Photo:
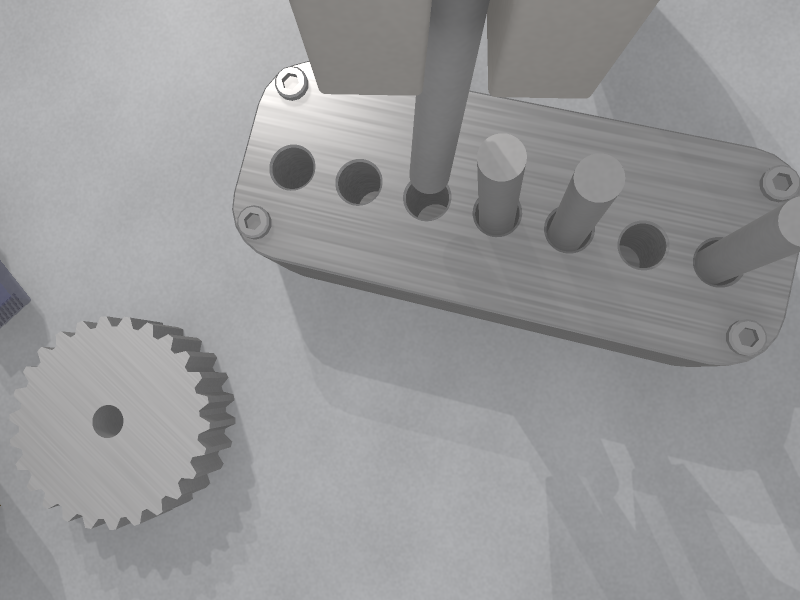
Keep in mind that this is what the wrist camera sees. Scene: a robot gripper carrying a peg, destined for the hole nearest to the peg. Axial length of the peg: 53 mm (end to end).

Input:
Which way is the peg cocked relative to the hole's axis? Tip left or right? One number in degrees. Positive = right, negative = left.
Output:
-8
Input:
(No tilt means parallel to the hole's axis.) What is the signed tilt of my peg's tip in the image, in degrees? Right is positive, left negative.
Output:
-8°
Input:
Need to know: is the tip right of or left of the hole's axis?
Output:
Right
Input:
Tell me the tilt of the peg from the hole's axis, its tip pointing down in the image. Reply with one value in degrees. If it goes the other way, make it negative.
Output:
7
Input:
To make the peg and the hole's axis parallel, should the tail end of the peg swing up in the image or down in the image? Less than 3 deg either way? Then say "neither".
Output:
Down
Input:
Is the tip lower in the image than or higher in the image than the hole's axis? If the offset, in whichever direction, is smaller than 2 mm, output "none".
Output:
none
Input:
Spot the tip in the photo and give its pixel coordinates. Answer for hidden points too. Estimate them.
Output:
(429, 175)
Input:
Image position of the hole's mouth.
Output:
(427, 197)
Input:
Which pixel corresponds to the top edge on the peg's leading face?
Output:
(429, 156)
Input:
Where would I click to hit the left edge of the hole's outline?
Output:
(405, 198)
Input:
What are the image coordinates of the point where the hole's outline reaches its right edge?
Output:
(448, 196)
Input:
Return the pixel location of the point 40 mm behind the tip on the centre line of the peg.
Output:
(452, 24)
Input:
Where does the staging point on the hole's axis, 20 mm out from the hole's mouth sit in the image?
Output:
(416, 164)
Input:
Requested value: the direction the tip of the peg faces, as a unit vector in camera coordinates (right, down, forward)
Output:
[-0.02, 0.21, 0.98]
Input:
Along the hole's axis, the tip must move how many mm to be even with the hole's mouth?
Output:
Hard to tell from nearly end-on: about 6 to 20 mm. A look from the side would settle it.
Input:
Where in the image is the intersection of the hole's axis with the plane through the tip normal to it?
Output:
(420, 178)
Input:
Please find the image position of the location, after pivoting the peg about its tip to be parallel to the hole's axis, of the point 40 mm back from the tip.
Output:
(399, 68)
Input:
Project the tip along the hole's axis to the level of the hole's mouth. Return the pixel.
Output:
(434, 194)
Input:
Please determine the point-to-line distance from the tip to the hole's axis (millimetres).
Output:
1.4 mm
